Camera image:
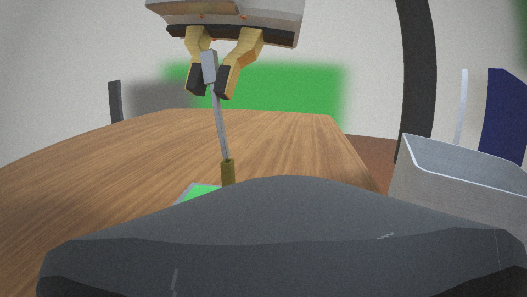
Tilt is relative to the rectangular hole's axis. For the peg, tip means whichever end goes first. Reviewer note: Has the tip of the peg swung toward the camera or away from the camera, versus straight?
The tip has swung 2.5° toward the camera.
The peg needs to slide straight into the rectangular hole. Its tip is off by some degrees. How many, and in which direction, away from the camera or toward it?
2.5 degrees, toward the camera.
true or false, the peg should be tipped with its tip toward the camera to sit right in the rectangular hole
false
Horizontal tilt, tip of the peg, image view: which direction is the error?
Right
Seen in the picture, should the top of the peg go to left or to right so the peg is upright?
right
